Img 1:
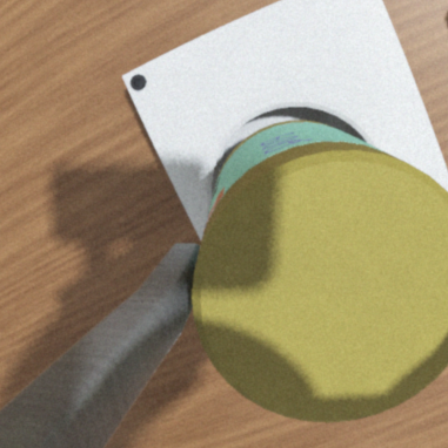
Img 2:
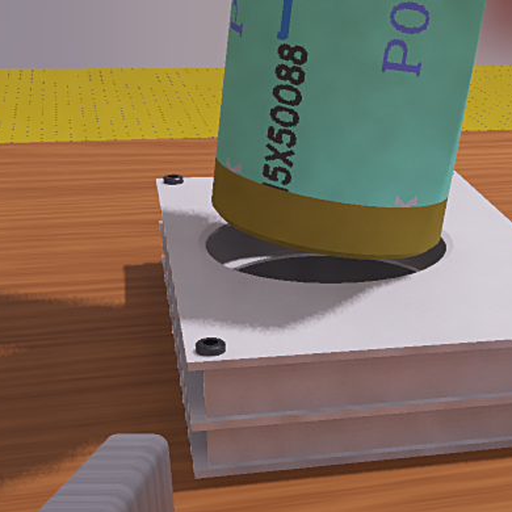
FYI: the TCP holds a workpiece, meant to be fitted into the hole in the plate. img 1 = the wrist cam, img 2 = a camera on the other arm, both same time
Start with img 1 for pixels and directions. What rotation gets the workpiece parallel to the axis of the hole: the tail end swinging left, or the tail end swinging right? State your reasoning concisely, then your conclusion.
Leading end at (297, 202)
50 mm back along its center line: (314, 238)
If it were straight, that would be at (291, 247)
The difference has a component of 20.7 px right
At about 3.27 px/mm, that's 20.7 / 3.27 = 6.3 mm
Its tail end leans asin(6.3 / 50) = 7° that way, so its leading end points left
Answer: Left
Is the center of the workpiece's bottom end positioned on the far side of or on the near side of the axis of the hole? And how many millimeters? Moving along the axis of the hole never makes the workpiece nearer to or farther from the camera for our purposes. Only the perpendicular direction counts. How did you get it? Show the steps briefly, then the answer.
Img 1: leading end at (297, 202), hole at (296, 193)
Img 2: leading end at (326, 223), hole at (327, 239)
Let g be the gap along the axis, d the offset away from img 1's camera, and s the offset to the right in img 1
s ≈ 0.7 mm
In img 1 it looks 3.8 mm out along the axis: 0.26 g + 0.97 d - 0.01 s = 3.8
In img 2 it looks 4.6 mm out along the axis: 0.95 g - 0.29 d - 0.11 s = 4.6
Solving: g = 5.7 mm, d = 2.4 mm
Answer: Far side, 2.4 mm
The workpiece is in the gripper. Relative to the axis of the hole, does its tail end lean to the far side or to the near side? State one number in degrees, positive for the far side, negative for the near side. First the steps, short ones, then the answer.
Leading end at (297, 202)
50 mm back along its center line: (314, 238)
If it were straight, that would be at (291, 247)
The difference has a component of 11.4 px to the near side
At about 3.06 px/mm, that's 11.4 / 3.06 = 3.7 mm
Its tail end leans asin(3.7 / 50) = 4° that way, so its leading end points to the far side
Answer: -4
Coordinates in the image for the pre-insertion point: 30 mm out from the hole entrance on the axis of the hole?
(293, 215)
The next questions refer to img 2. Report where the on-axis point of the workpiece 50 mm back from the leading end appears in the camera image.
(353, 45)
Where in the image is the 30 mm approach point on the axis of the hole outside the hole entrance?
(327, 136)
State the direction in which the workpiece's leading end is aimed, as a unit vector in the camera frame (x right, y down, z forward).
[-0.19, 0.90, 0.39]
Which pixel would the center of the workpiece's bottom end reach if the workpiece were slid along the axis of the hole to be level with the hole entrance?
(326, 242)
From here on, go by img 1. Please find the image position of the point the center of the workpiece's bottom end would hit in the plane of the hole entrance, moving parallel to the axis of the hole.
(297, 199)
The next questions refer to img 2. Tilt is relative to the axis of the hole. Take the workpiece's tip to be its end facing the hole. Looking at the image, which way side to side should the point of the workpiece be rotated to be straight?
Right
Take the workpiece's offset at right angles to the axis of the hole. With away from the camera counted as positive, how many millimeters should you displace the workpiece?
2.6 mm
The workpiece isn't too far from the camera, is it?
No, it isn't.
